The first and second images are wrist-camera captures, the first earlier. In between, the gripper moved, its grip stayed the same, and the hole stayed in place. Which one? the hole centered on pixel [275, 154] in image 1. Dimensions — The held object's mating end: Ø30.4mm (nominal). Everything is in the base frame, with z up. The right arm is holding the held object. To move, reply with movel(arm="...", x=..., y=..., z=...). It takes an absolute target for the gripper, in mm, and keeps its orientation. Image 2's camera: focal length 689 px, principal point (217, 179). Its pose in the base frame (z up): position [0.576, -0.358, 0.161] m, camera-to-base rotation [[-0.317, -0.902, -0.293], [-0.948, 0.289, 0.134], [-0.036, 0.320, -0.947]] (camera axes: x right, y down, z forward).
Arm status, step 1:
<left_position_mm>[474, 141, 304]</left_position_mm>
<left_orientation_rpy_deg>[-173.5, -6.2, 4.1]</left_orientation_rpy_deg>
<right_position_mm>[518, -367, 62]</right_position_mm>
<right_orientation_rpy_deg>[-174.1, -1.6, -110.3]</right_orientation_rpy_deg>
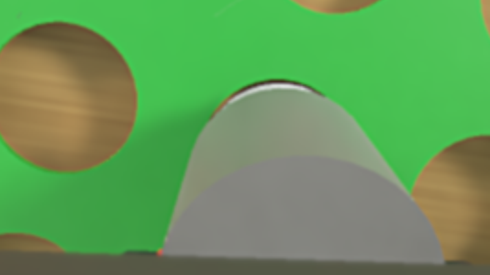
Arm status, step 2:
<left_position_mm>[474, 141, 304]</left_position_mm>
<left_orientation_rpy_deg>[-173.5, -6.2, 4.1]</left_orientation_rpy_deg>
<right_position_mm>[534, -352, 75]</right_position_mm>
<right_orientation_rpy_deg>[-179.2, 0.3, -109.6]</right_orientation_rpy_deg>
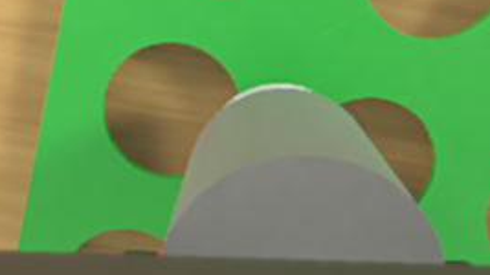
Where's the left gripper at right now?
[474, 141, 304]
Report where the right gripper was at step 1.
[518, -367, 62]
